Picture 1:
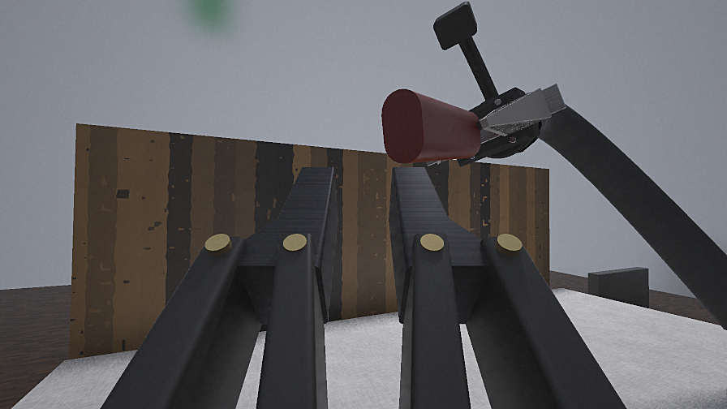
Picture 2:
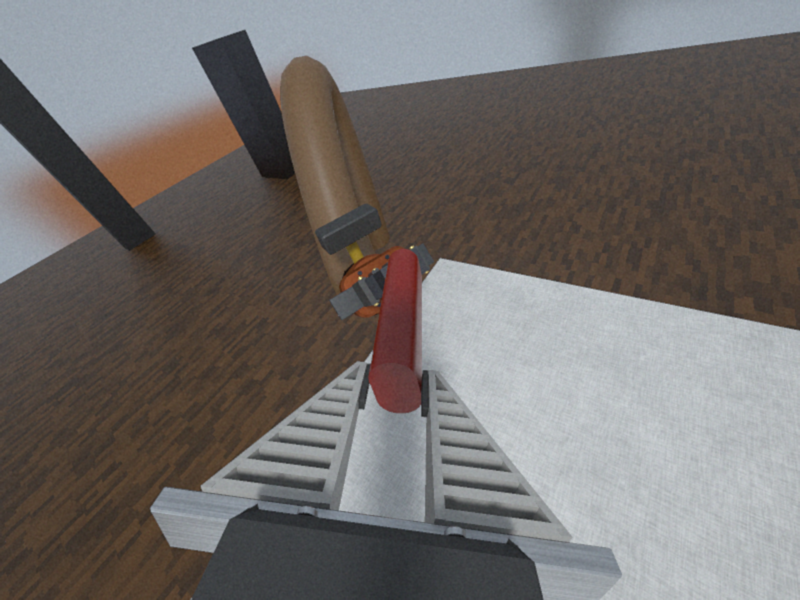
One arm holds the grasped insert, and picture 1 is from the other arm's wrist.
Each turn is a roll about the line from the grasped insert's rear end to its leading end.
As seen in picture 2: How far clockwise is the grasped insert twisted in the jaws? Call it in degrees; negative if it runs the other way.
-16
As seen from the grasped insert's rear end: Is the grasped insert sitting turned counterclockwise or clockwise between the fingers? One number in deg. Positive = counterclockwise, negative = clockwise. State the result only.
+16
